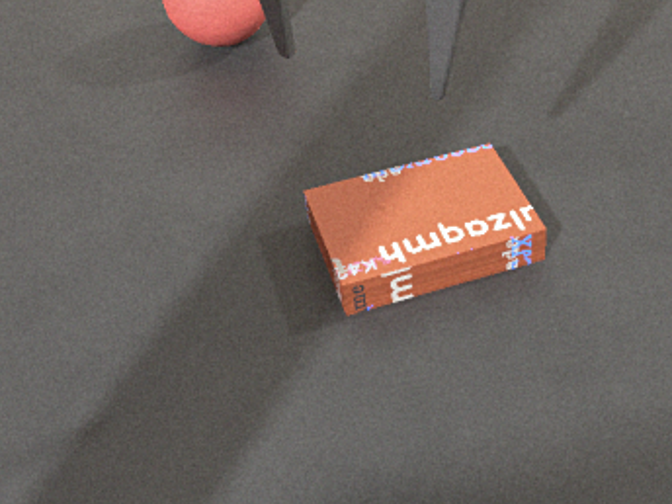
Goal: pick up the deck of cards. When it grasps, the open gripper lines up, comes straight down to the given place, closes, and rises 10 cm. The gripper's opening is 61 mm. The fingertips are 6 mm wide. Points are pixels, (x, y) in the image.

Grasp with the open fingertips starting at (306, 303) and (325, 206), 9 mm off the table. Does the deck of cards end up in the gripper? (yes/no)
no
